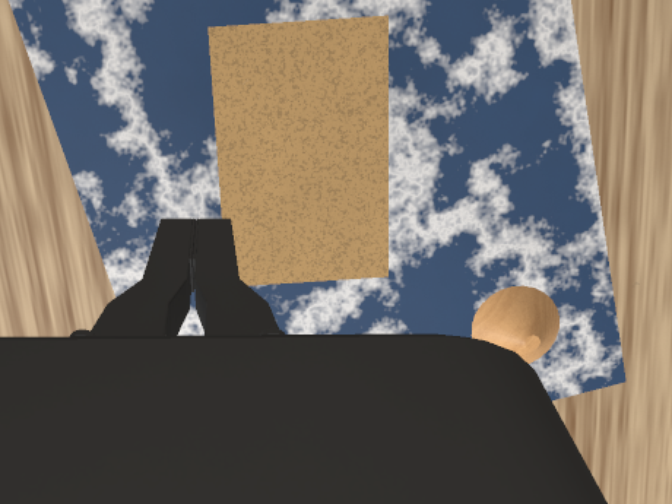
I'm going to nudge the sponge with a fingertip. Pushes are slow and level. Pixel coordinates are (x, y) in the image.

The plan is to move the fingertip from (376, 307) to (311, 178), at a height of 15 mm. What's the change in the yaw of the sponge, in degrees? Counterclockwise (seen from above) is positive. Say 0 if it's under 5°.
0
